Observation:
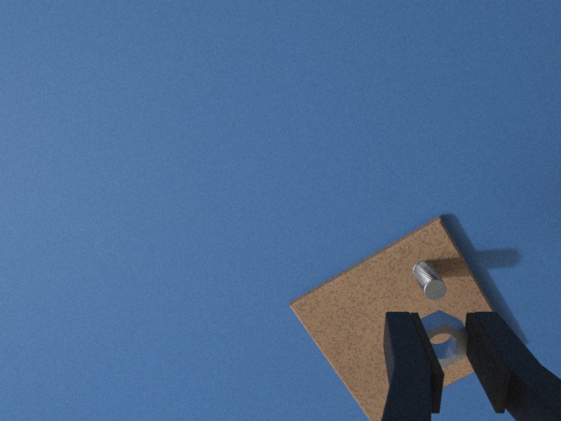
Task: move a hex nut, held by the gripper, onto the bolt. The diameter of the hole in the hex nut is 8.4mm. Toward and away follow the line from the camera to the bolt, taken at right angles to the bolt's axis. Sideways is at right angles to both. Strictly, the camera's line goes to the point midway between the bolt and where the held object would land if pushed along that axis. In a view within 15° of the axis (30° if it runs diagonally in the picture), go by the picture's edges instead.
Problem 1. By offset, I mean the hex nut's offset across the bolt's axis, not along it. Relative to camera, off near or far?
Near
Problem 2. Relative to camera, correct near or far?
Far
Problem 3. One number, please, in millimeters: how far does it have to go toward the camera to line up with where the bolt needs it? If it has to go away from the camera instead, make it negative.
-8.2 mm
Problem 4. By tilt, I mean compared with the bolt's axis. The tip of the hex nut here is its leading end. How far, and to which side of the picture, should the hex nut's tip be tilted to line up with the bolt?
5° to the left
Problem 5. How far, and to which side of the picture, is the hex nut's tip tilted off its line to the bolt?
5° to the right
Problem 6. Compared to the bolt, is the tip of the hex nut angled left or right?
Right.
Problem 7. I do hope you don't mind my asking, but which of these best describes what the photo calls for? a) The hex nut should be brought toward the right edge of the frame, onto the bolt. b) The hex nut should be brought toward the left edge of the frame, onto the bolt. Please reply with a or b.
a
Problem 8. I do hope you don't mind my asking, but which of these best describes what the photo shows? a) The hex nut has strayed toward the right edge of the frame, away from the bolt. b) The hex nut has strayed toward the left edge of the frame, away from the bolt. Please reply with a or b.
b
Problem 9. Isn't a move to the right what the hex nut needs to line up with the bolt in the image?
Yes
